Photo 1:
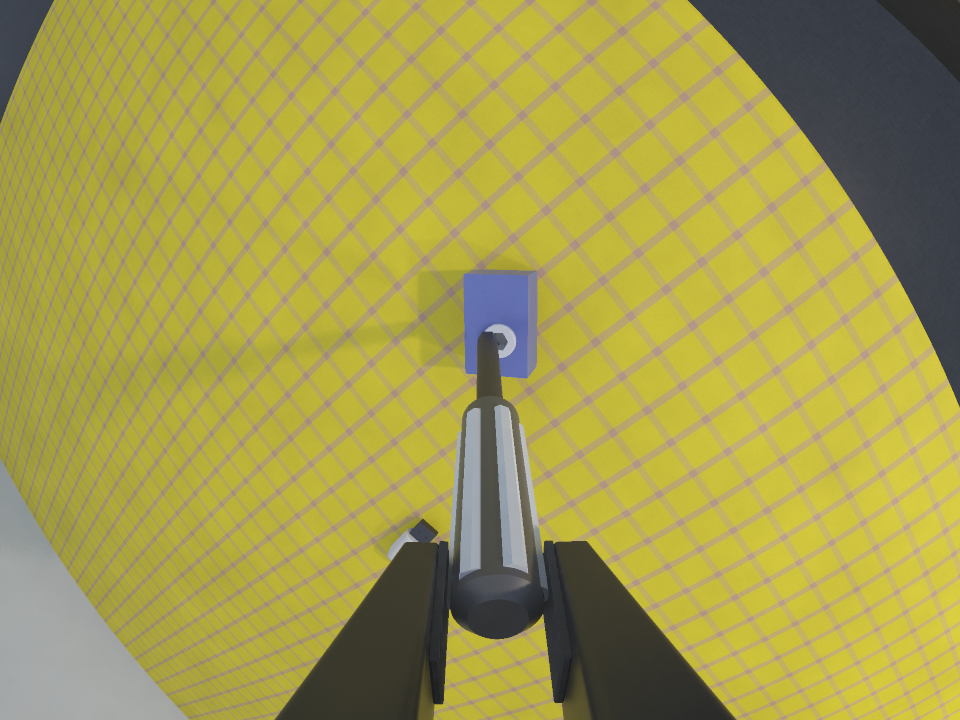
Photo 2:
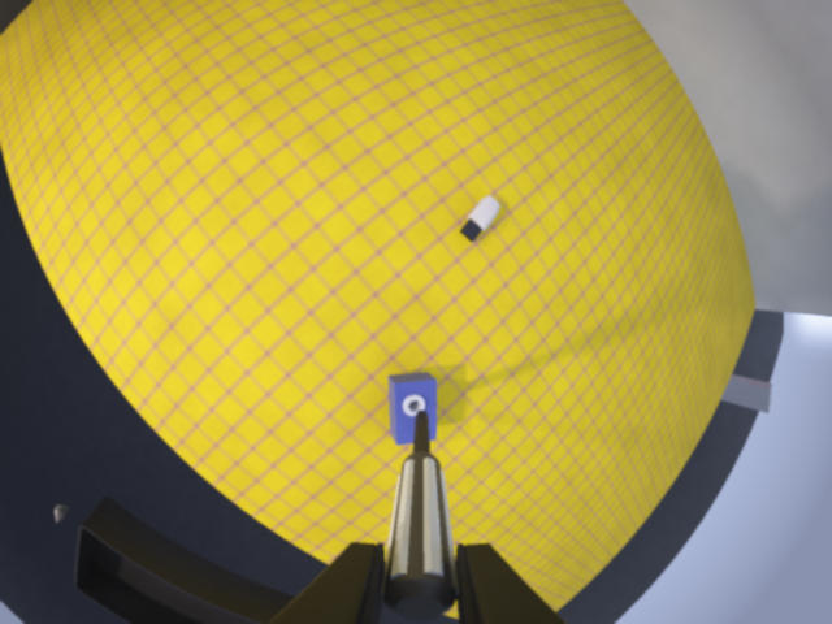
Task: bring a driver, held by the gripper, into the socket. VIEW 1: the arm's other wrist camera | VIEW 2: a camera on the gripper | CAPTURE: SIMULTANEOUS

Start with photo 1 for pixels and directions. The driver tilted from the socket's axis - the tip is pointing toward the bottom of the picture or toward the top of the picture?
up
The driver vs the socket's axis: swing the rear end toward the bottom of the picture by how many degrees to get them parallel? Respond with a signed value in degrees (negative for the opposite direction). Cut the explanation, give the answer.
-5
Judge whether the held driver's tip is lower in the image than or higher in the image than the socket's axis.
higher
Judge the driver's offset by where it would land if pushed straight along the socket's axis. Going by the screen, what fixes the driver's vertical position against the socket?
Bring it lower
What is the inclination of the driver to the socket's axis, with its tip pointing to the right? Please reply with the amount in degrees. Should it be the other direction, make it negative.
-18
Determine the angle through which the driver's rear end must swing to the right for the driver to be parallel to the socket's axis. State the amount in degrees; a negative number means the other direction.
-18
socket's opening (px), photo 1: [498, 341]
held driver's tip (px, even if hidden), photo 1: [487, 339]
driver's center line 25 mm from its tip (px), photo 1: [488, 360]
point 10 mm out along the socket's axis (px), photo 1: [491, 346]
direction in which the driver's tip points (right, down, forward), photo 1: [0.00, -0.35, 0.94]
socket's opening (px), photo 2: [414, 406]
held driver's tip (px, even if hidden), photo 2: [421, 415]
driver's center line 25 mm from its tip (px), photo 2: [421, 428]
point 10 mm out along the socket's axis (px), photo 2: [419, 411]
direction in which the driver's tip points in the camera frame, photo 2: [0.02, 0.00, 1.00]
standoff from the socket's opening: 9.5 mm
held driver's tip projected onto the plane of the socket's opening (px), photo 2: [417, 409]
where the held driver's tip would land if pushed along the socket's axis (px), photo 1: [493, 334]
